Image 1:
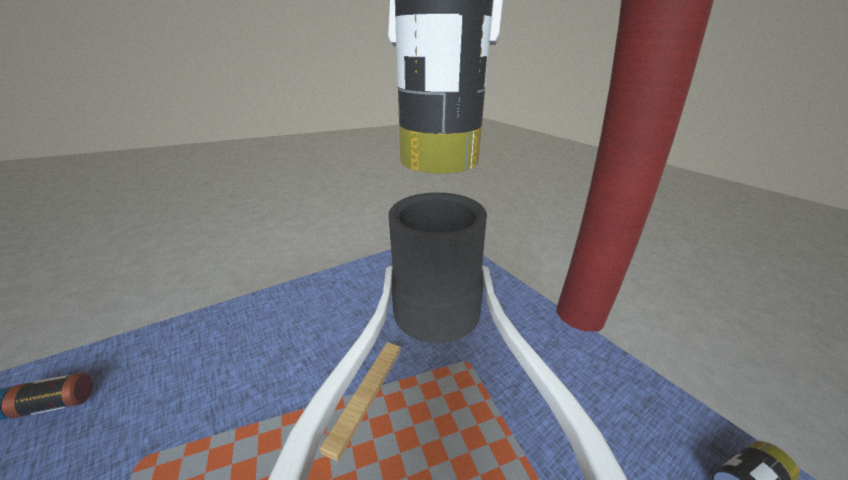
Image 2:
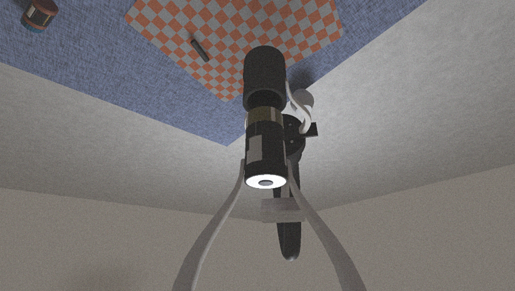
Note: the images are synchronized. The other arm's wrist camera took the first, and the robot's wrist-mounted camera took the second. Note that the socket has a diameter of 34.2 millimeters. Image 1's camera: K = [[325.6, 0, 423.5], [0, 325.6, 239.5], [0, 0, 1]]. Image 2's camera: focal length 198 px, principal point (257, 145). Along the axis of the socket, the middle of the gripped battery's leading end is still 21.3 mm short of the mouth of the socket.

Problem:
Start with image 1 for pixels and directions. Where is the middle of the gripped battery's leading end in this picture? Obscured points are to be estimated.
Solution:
(439, 160)
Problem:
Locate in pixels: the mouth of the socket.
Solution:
(437, 211)
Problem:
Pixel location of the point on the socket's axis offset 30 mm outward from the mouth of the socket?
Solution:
(437, 143)
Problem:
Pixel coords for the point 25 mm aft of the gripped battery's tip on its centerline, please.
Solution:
(441, 96)
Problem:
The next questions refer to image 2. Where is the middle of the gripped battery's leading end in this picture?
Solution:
(264, 117)
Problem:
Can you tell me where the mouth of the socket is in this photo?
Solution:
(264, 103)
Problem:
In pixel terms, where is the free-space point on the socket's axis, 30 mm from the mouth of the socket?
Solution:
(264, 129)
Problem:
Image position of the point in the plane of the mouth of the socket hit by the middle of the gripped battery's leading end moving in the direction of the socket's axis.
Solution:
(264, 100)
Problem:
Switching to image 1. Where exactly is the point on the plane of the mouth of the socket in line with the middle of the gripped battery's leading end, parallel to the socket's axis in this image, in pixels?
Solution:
(438, 206)
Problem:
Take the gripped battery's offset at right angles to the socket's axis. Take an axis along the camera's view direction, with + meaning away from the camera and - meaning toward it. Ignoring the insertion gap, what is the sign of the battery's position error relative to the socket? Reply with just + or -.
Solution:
+
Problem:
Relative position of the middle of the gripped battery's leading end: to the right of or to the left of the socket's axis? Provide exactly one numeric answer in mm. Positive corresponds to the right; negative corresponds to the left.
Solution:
1
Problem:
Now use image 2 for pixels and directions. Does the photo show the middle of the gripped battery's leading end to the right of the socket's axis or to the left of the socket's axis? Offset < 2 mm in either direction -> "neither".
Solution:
neither
